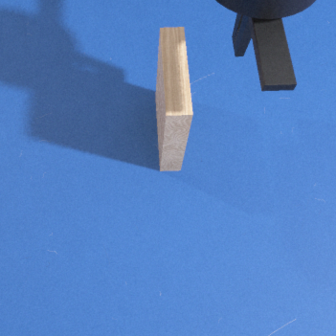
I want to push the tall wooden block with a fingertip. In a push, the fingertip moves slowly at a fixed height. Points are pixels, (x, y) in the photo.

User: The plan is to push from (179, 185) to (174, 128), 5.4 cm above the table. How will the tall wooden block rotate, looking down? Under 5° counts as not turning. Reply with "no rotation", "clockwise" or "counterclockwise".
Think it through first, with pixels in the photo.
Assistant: In the photo, it goes mostly up.
The center of mass is at (171, 104). Projected to the push's height, it's at (172, 95).
The push's line passes through the center of mass.
Pushing up, through the center of mass, slides it with almost no turn.
Answer: no rotation
